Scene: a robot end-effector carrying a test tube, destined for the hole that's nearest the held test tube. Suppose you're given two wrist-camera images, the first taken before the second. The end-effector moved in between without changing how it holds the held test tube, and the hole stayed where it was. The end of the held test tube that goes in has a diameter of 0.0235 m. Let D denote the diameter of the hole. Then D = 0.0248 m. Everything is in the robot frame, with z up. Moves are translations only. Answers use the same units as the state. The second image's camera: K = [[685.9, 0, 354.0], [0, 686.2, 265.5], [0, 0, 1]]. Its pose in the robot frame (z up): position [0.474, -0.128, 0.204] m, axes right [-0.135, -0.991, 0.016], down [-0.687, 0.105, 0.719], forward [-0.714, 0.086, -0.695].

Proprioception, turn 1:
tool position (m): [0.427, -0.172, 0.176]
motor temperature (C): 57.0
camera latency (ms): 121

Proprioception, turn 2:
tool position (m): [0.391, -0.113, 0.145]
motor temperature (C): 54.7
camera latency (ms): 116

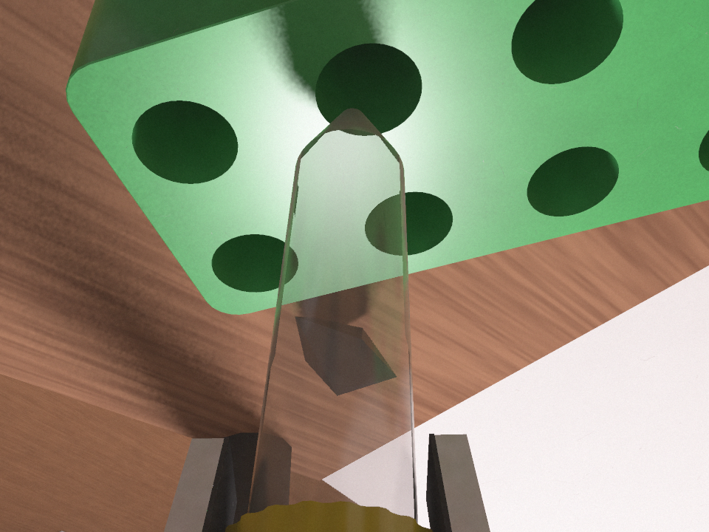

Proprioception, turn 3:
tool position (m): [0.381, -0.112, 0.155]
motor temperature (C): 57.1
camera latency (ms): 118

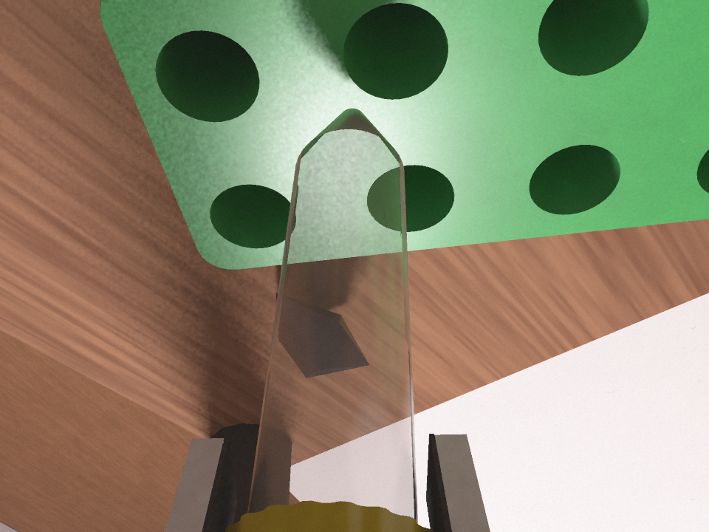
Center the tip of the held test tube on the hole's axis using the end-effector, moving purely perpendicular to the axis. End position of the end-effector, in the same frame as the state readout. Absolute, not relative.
[0.391, -0.124, 0.155]
